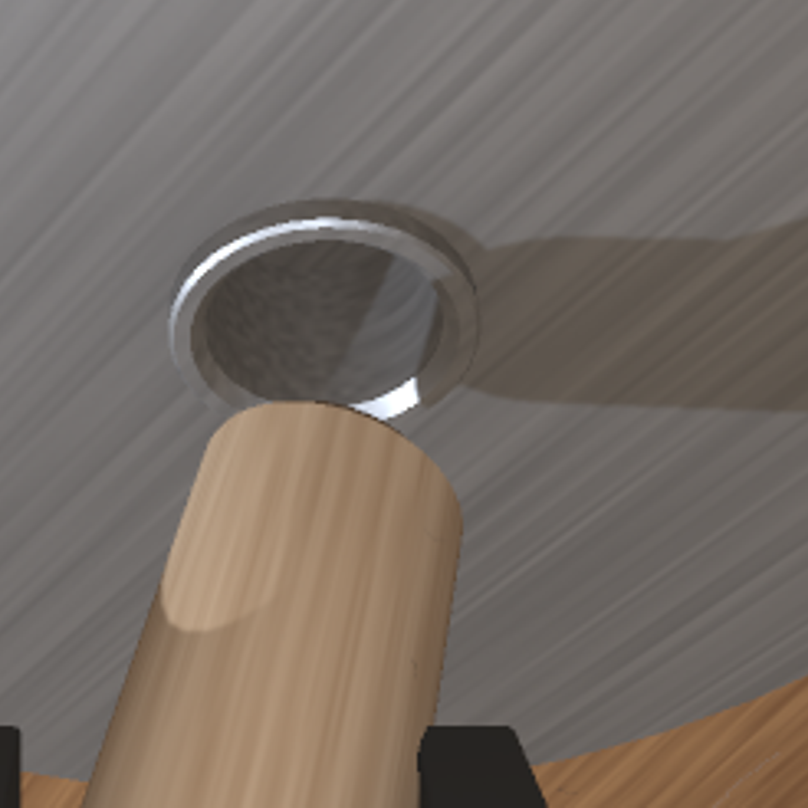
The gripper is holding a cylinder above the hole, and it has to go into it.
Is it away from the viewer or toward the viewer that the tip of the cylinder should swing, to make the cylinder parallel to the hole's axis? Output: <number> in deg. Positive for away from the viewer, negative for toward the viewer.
-3.0
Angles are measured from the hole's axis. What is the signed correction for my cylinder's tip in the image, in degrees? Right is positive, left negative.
-16.2°
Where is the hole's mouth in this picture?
(324,339)
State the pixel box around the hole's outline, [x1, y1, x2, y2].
[204, 251, 445, 420]
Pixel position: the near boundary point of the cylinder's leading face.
(331,402)
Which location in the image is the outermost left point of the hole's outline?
(205,347)
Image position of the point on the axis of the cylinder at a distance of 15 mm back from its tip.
(282,690)
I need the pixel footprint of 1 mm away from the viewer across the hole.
9.4
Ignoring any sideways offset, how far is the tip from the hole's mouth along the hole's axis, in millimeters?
11 mm
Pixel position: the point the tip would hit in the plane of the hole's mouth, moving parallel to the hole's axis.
(324,339)
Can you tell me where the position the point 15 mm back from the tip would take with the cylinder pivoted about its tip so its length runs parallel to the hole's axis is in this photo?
(356,705)
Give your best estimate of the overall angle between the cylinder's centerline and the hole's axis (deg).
16.5
